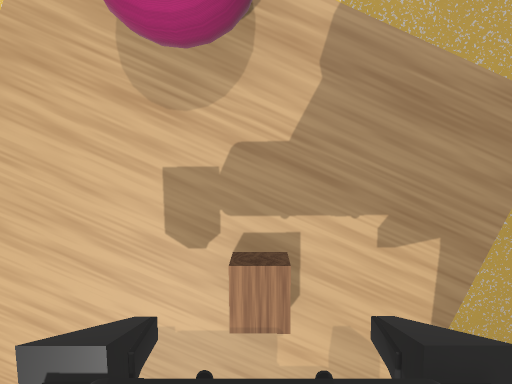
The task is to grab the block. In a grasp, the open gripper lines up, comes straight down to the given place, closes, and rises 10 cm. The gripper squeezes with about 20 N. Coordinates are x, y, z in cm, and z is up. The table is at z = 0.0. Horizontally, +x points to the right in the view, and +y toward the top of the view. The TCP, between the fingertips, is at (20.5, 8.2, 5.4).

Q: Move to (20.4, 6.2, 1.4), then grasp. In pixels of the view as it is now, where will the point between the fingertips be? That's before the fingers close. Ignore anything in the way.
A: (262, 326)

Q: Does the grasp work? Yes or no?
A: Yes
